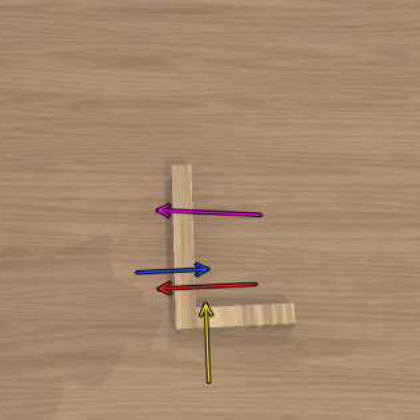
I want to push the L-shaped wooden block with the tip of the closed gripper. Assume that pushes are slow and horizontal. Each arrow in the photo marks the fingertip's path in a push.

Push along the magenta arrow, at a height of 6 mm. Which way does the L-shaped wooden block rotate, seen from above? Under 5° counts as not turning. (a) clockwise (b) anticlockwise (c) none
b
